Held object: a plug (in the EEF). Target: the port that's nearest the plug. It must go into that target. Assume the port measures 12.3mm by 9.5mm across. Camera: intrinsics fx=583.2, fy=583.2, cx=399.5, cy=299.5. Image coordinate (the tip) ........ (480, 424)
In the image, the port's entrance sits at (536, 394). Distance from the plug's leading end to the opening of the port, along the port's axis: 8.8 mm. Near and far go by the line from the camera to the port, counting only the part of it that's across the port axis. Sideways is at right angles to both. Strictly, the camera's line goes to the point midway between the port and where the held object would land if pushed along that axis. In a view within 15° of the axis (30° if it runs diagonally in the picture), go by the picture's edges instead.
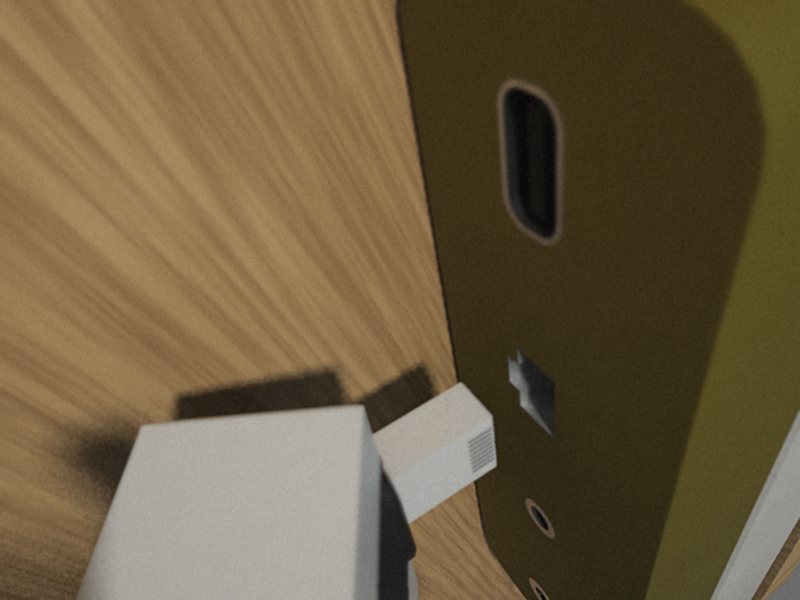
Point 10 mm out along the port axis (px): (476, 432)
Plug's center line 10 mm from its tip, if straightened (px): (416, 464)
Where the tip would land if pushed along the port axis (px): (532, 391)
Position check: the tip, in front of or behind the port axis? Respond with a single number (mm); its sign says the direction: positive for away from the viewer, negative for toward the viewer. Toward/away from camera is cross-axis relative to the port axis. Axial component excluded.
0
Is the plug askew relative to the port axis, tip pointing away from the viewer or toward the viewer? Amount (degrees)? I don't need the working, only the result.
0°
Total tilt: 0°
